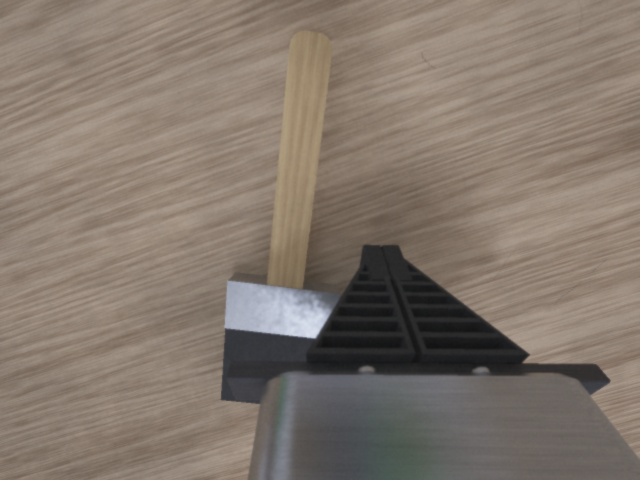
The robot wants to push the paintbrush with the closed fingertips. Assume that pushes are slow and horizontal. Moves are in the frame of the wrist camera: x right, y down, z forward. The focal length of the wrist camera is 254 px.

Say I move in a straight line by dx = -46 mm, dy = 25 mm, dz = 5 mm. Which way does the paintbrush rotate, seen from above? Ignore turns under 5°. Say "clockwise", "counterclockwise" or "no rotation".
clockwise
